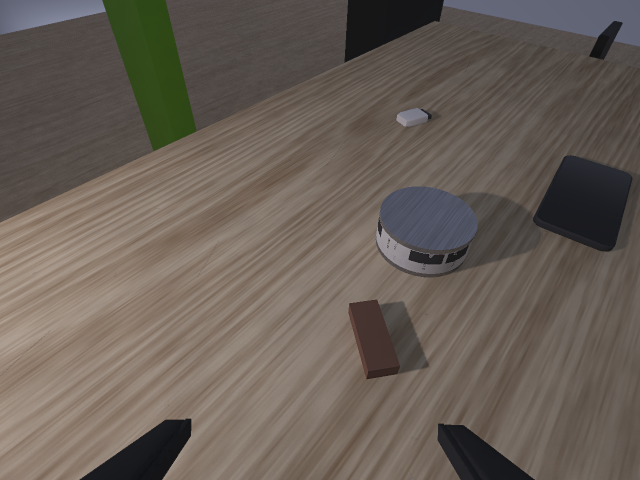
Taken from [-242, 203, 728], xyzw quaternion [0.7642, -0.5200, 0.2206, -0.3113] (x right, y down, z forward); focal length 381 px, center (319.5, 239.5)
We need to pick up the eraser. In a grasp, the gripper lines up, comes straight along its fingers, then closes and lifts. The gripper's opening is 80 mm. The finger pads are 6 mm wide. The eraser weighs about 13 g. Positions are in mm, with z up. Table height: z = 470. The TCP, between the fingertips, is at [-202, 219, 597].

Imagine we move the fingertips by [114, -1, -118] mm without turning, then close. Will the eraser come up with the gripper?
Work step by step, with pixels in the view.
Open fingertips: [318, 333] and [425, 335]
Their height above the table: 9 mm
Way in: clear.
The fingers overlap it by 8 mm from their tips.
Width at the pads: 24 mm
Once gripped, the pads press on it about 10° from head-on.
Weight: about 13 g
Center of mass: [372, 337]
The pads can hold that.
Answer: Yes.

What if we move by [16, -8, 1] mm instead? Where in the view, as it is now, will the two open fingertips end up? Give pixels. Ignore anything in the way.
[237, 390] and [469, 394]

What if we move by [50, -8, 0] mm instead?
[279, 312] and [475, 316]

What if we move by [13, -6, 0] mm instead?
[228, 396] and [461, 400]

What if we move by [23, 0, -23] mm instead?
[237, 390] and [433, 394]

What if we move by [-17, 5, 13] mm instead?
[128, 462] and [419, 468]

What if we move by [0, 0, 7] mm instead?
[186, 418] and [442, 423]

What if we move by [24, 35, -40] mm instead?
[178, 377] and [350, 380]

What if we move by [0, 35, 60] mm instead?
[9, 278] and [348, 285]
